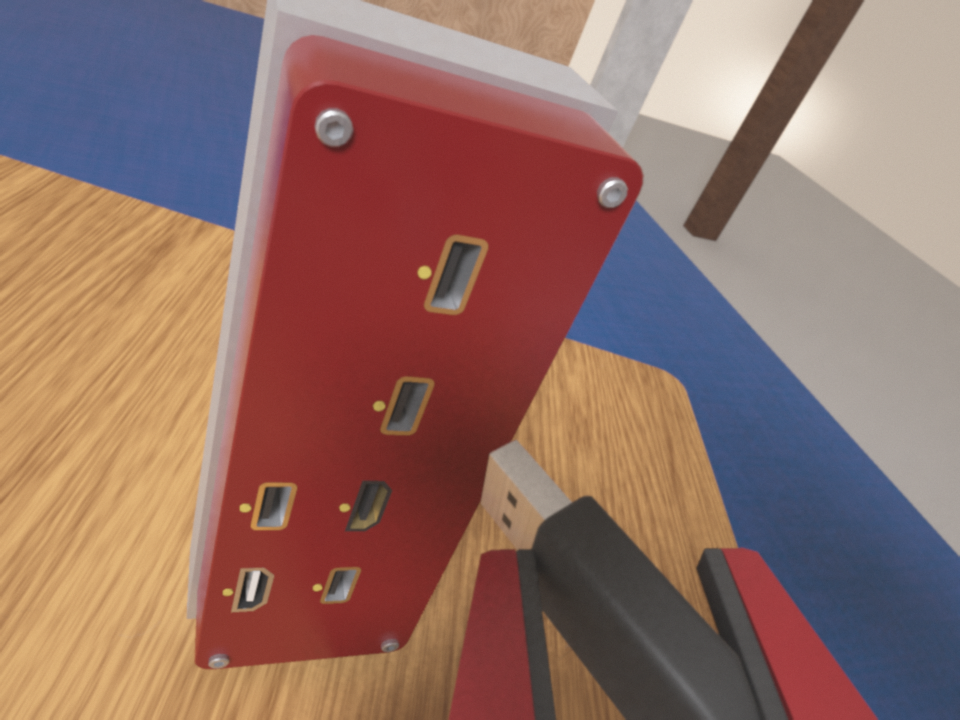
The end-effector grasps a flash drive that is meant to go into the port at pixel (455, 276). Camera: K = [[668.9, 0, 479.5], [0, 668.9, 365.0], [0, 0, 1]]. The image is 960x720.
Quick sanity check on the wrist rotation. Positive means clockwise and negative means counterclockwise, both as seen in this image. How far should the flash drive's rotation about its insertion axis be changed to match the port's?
16°
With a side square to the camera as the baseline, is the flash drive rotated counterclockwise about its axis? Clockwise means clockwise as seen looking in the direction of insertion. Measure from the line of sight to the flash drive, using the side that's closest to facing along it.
No
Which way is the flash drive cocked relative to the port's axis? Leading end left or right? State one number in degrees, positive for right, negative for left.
-18
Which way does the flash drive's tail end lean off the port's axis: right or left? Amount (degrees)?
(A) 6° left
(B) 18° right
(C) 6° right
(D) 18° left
B
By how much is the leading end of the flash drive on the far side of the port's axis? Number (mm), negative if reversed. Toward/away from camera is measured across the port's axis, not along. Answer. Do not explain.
9.7
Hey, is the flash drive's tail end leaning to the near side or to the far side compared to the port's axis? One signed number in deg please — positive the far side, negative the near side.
12
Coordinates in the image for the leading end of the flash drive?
x=497, y=471
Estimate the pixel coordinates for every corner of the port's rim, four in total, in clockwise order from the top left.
x=453, y=240, x=482, y=245, x=457, y=309, x=429, y=306
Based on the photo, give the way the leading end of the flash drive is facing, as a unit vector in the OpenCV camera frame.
[-0.58, -0.63, 0.52]
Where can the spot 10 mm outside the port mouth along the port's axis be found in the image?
x=471, y=313
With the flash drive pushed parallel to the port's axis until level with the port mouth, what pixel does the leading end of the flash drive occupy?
x=445, y=330
